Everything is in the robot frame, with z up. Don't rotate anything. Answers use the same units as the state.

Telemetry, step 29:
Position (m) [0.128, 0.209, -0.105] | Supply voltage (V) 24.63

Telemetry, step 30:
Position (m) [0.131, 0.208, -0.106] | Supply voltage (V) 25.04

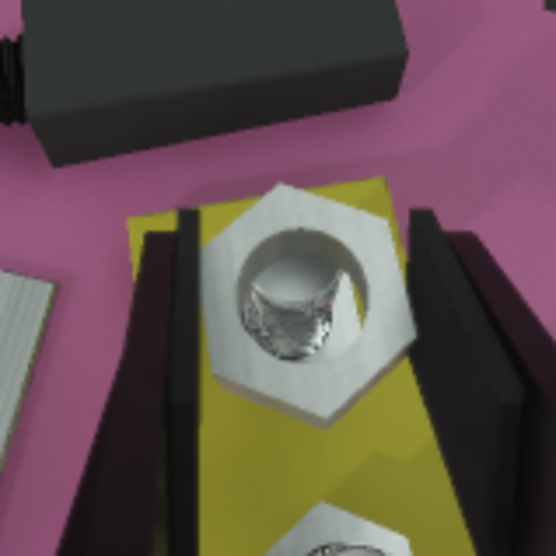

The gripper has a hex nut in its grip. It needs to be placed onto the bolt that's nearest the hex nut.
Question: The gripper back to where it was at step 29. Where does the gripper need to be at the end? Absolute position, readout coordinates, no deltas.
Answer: [0.128, 0.209, -0.105]

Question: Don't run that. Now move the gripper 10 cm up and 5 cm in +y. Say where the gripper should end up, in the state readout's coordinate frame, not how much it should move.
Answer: [0.131, 0.258, -0.006]
